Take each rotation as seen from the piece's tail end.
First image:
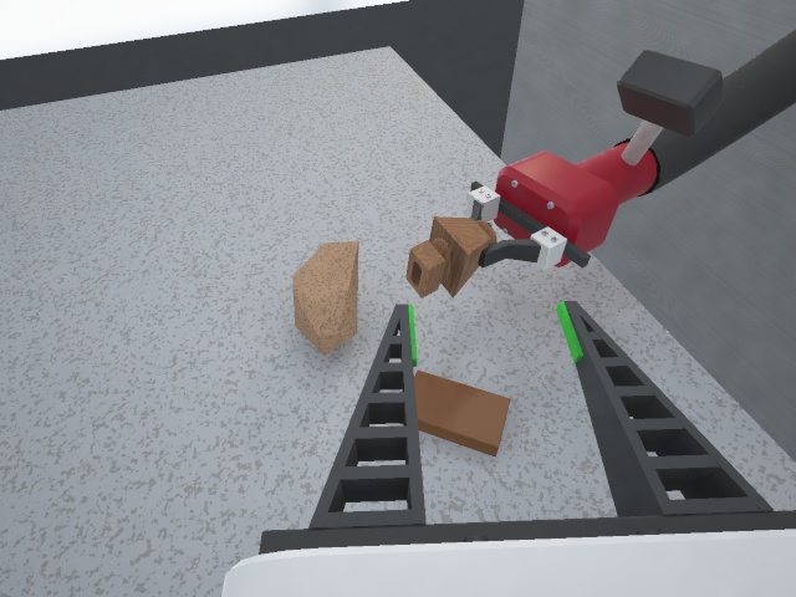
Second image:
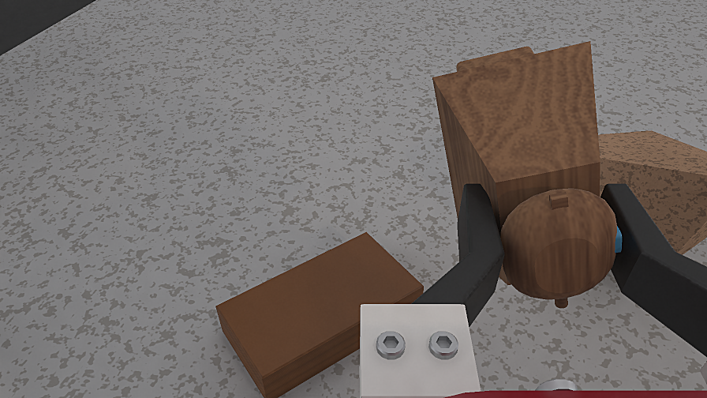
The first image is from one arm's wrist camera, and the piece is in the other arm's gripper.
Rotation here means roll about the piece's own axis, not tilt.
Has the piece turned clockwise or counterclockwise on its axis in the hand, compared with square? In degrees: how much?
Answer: counterclockwise, 14°
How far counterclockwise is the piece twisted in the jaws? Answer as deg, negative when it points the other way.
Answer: 14
